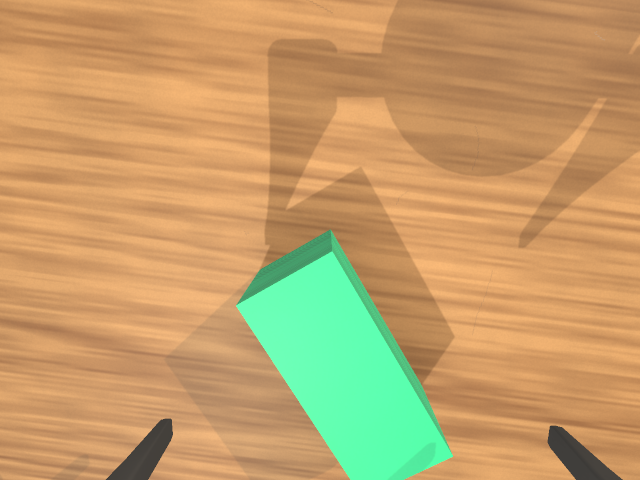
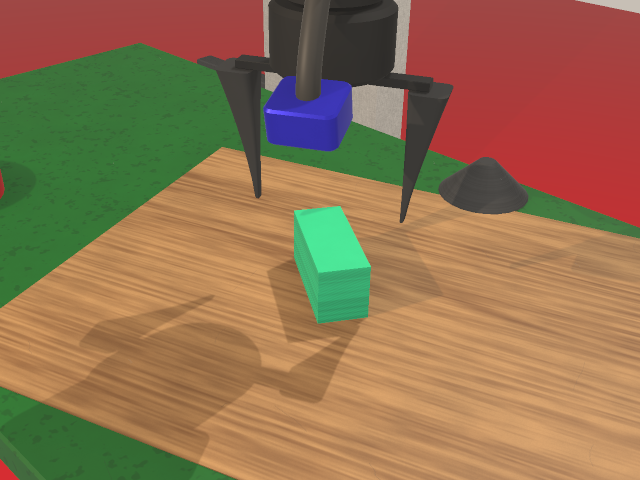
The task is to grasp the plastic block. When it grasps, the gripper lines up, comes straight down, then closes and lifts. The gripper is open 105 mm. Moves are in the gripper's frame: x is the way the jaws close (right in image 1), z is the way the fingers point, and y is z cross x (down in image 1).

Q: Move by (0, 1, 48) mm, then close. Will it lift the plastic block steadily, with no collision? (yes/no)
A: yes
